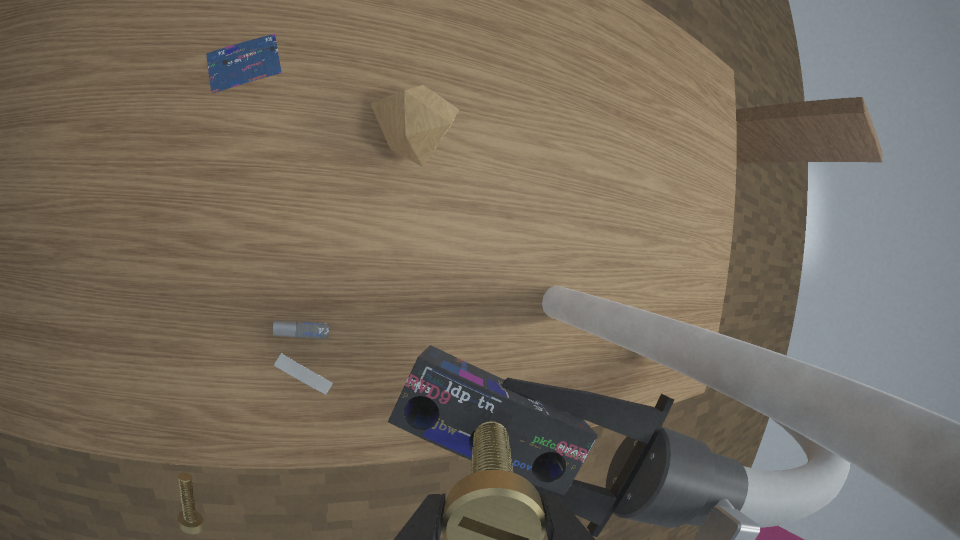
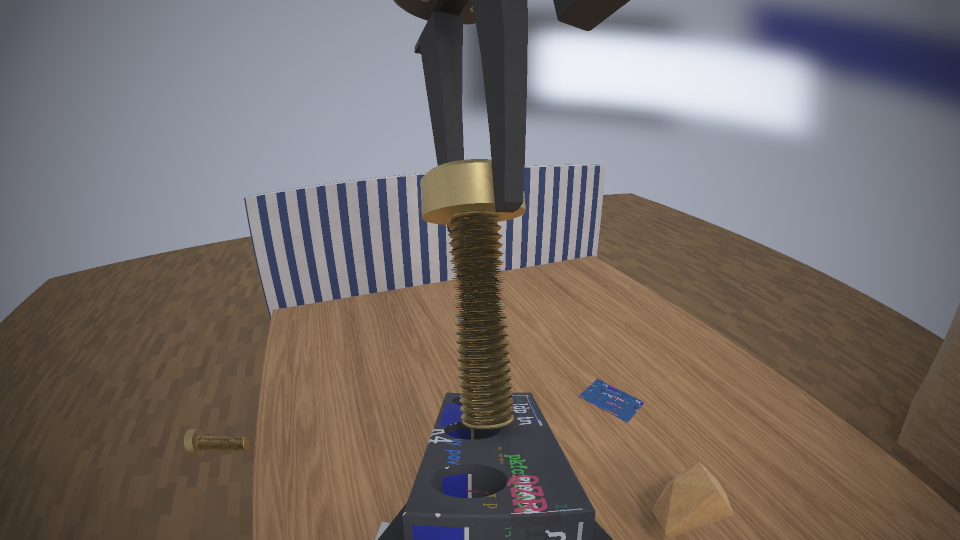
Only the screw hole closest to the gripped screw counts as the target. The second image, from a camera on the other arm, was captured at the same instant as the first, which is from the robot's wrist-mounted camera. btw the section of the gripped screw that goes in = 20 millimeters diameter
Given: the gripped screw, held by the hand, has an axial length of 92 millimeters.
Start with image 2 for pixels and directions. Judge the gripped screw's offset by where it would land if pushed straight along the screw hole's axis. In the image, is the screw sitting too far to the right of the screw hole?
Yes

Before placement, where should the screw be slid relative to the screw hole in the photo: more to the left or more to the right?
It should be slid more to the left.

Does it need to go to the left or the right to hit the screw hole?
left

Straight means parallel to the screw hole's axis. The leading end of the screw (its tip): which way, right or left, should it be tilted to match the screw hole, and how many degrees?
Left, 4°
